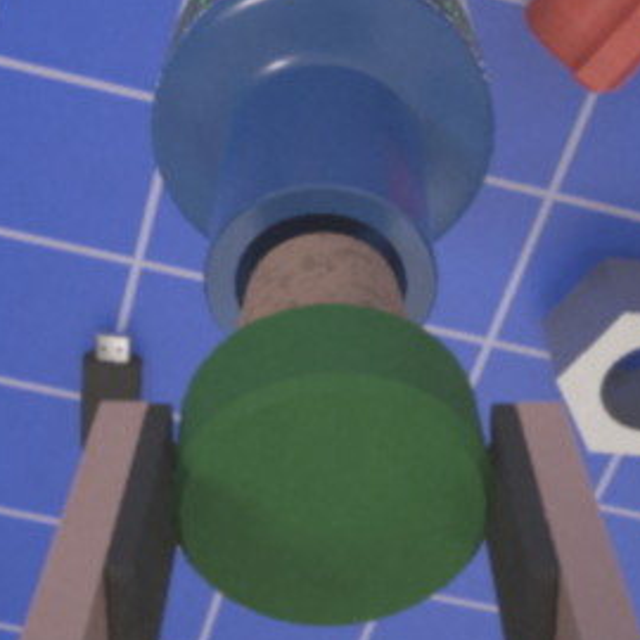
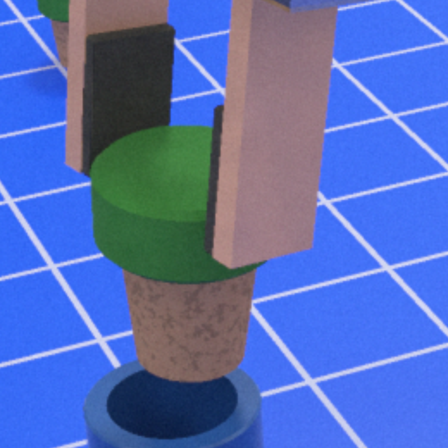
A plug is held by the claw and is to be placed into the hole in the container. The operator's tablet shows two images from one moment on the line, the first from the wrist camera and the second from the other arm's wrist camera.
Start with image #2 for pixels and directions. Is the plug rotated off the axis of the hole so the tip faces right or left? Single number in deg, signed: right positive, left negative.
-3
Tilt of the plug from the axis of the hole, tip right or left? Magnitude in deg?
Left, 3°
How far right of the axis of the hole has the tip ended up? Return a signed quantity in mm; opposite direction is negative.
3.2
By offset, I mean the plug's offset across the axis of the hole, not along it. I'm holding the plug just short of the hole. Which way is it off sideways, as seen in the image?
Right.
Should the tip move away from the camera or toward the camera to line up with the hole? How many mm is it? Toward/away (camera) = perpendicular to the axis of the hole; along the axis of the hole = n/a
Toward, 1.8 mm
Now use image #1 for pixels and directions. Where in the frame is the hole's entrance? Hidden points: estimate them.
(320, 286)
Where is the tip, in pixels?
(322, 298)
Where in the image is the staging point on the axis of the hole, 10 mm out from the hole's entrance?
(319, 345)
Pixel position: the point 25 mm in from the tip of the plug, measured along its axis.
(331, 472)
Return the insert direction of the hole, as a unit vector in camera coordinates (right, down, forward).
[0.00, -0.42, 0.91]
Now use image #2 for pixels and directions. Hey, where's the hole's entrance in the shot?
(172, 400)
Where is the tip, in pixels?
(190, 351)
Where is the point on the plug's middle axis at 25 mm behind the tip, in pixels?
(188, 197)
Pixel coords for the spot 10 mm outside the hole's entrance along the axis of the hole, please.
(167, 343)
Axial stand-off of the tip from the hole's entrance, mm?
7.1 mm
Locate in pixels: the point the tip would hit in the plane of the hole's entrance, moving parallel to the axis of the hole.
(193, 391)
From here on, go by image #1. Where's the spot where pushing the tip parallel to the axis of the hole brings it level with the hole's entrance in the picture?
(322, 258)
